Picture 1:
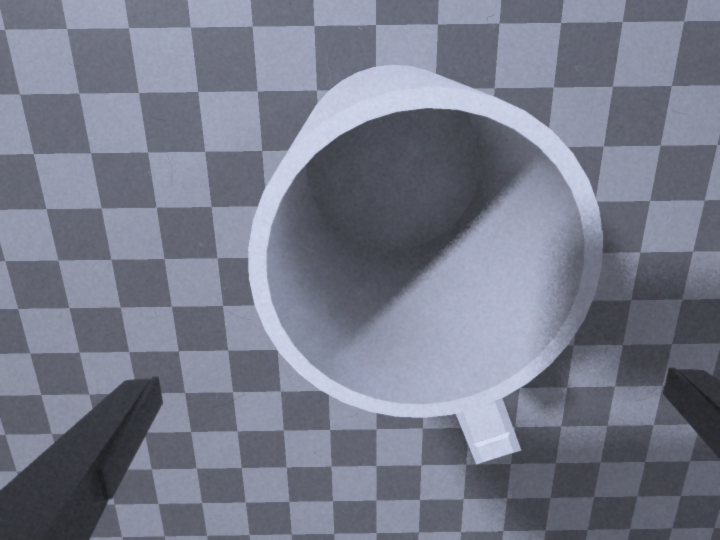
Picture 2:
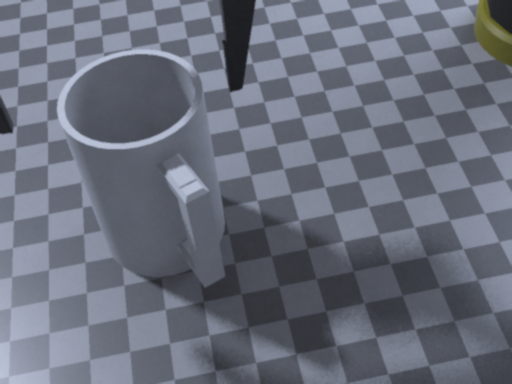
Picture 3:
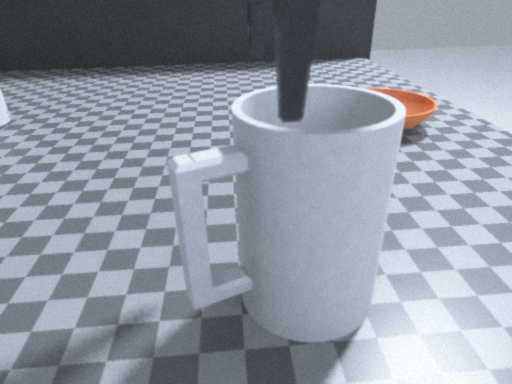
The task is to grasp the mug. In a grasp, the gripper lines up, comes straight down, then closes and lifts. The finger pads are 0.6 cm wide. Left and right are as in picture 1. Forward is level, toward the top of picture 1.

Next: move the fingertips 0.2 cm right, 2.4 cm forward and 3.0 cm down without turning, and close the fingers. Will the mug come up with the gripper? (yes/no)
yes
